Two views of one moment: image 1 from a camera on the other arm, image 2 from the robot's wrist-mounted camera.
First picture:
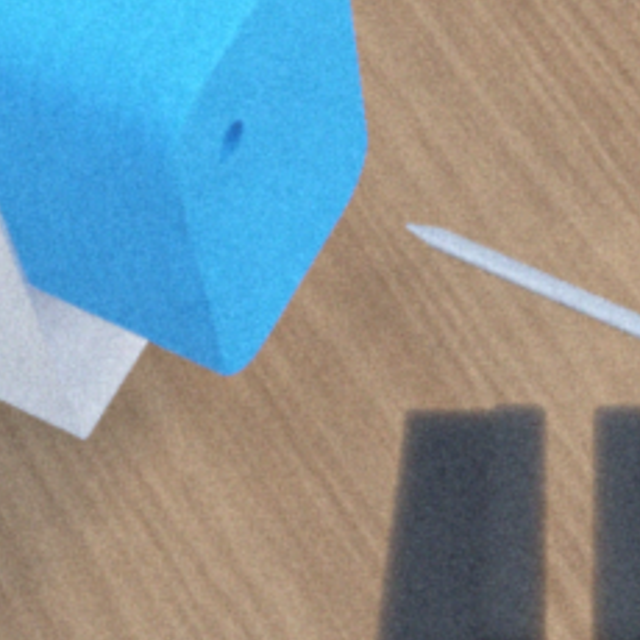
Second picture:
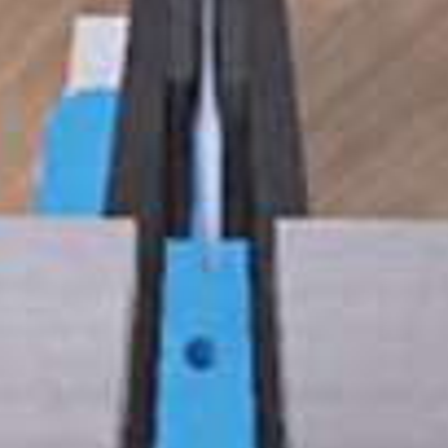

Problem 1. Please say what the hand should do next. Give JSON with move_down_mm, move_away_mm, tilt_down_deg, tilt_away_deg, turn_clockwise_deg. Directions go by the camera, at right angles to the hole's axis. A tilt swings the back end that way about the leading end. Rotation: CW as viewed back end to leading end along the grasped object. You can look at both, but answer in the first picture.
{"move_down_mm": -0.6, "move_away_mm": 0.7, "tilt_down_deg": 0, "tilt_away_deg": 0, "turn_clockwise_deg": 0}
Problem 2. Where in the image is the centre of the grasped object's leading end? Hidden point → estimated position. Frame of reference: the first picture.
(406, 225)
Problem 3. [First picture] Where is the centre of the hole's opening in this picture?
(231, 141)
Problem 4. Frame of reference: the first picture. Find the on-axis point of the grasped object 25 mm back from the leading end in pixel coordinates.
(623, 320)
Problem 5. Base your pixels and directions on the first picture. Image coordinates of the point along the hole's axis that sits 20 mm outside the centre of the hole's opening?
(396, 214)
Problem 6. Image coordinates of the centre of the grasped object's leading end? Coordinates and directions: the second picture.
(207, 276)
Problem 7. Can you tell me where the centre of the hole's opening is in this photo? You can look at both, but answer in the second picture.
(200, 353)
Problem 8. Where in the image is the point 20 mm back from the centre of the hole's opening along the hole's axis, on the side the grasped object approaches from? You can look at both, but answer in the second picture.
(200, 280)
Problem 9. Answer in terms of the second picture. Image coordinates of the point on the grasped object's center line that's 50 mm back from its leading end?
(207, 18)
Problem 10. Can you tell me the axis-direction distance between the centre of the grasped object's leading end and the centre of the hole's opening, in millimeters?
21.7 mm
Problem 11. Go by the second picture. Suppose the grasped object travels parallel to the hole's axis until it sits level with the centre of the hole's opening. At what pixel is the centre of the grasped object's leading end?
(206, 356)
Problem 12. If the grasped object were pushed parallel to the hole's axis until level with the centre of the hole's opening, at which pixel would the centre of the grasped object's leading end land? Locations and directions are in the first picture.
(226, 146)
